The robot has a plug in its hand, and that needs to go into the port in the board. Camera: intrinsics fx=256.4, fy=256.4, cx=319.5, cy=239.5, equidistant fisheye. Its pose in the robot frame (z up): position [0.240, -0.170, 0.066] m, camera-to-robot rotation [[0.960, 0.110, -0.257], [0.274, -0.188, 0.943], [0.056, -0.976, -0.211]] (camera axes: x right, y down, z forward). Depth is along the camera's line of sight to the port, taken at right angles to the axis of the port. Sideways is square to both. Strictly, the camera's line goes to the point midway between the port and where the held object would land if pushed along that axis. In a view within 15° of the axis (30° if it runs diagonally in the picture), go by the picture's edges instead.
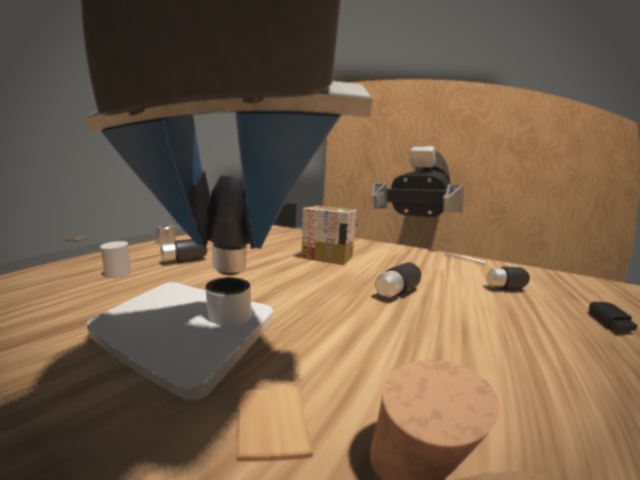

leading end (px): [228, 271]
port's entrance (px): [227, 285]
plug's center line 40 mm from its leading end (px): [235, 177]
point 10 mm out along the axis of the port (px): [226, 263]
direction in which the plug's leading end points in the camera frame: [-0.13, 0.97, 0.21]
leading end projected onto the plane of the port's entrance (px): [229, 285]
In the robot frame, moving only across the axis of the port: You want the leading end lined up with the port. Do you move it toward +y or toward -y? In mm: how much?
-y, 0.2 mm
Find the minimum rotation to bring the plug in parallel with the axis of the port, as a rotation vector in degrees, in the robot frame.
[1, -4, 0]
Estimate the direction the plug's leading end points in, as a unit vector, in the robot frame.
[-0.08, -0.02, -1.00]
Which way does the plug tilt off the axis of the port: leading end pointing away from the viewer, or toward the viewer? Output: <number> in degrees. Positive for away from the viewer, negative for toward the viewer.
2
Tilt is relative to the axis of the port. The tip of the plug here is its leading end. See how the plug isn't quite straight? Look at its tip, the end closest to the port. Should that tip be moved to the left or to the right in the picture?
Right
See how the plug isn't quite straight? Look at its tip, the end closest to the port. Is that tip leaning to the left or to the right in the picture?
Left
